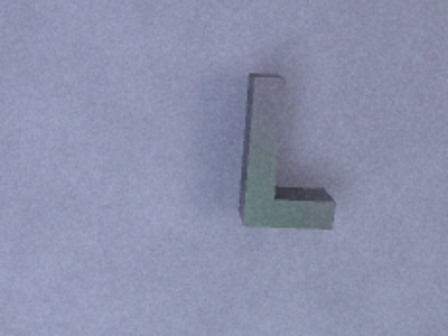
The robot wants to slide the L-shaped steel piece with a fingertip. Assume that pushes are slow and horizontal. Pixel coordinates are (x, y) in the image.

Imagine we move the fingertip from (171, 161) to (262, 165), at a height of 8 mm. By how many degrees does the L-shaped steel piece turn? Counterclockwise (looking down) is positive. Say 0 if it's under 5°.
0
